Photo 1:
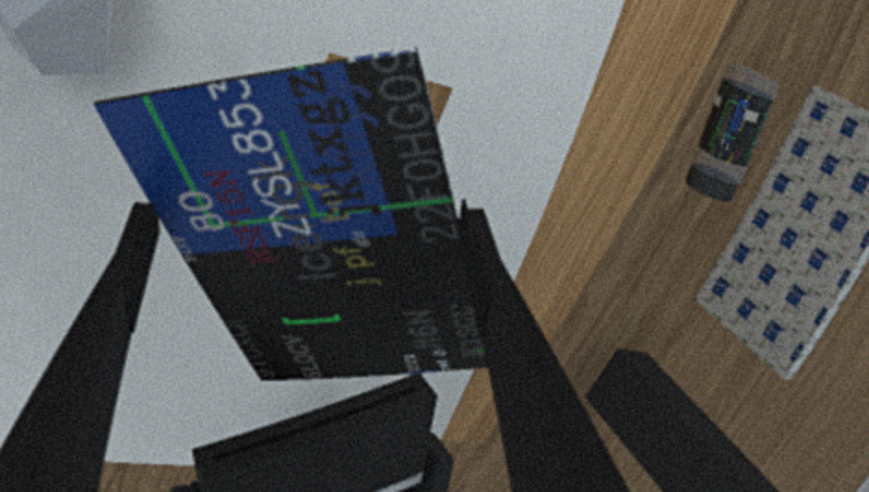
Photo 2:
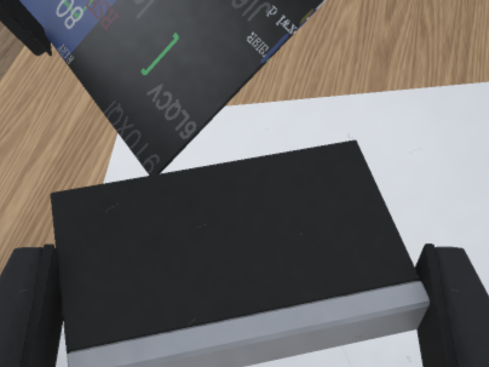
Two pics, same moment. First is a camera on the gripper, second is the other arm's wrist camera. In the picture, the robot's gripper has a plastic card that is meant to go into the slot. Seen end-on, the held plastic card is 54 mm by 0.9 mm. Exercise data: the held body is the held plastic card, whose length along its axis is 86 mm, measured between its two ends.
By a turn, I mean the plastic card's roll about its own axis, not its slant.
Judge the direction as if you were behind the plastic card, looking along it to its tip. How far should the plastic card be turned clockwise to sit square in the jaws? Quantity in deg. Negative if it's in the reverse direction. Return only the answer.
-7
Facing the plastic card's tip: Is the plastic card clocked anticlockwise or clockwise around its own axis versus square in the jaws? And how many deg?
anticlockwise, 7°
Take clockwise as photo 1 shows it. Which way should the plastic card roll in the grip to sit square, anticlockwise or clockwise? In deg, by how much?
anticlockwise, 7°
